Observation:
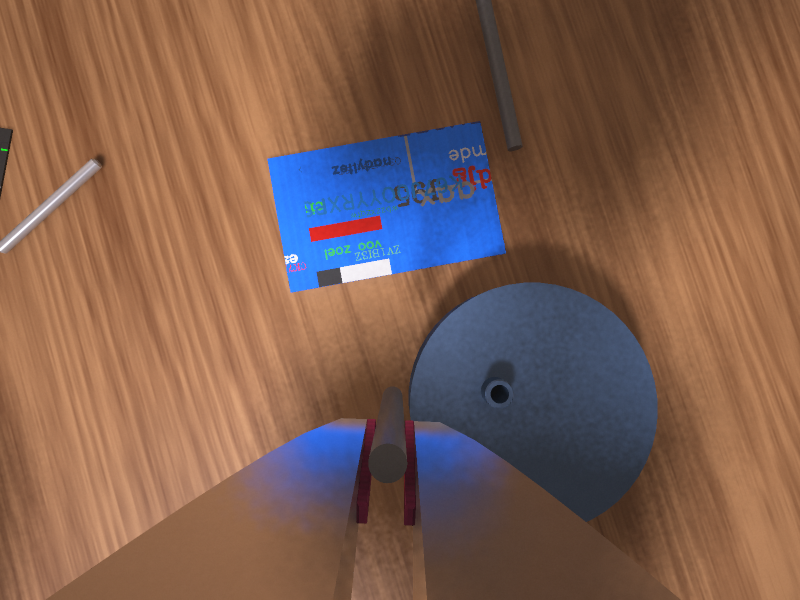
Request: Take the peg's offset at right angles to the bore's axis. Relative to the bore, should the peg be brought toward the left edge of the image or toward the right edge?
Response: It should be brought toward the right edge.
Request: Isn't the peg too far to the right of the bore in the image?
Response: No
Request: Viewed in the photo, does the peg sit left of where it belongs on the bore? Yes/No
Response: Yes
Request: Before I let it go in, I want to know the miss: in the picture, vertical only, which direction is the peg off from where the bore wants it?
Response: Up
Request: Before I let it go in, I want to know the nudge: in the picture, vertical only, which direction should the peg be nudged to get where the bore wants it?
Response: Down
